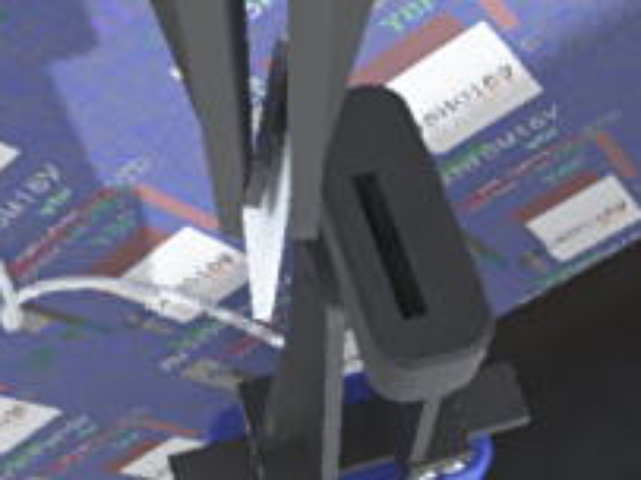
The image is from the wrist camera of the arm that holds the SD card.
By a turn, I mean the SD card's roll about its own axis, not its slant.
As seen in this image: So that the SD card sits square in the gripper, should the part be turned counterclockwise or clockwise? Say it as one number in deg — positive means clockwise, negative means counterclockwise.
-8
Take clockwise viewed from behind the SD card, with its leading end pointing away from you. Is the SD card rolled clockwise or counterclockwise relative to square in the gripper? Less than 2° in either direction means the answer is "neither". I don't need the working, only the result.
Clockwise
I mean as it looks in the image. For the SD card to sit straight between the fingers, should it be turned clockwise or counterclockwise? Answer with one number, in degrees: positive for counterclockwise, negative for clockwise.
8
